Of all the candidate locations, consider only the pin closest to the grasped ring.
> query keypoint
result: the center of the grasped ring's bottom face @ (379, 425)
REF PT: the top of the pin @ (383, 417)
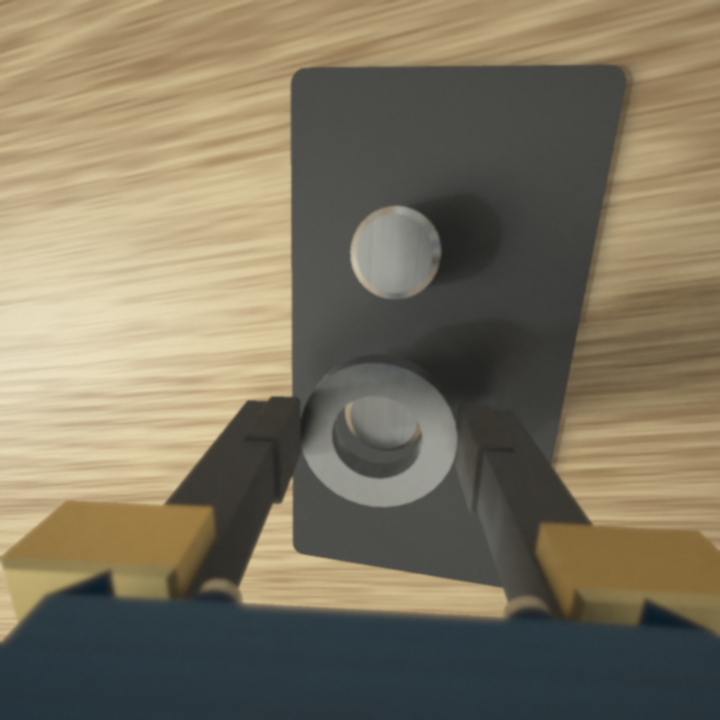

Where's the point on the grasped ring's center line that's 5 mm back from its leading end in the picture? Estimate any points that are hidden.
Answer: (377, 432)

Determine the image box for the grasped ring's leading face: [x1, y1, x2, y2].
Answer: [308, 354, 454, 489]

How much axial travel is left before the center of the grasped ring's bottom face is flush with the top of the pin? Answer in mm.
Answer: 3.3 mm

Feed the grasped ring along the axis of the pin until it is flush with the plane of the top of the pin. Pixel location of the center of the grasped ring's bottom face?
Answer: (381, 421)

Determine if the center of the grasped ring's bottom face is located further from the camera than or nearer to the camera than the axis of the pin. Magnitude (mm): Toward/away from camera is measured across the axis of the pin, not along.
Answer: 1.4 mm further

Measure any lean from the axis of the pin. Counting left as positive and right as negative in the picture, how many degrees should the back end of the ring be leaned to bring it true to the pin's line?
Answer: 2.4°

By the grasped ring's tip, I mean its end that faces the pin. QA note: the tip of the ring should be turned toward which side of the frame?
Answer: Right

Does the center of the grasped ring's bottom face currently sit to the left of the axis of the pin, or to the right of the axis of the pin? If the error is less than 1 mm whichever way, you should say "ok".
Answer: ok

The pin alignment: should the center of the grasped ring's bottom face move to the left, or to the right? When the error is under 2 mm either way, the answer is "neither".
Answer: neither
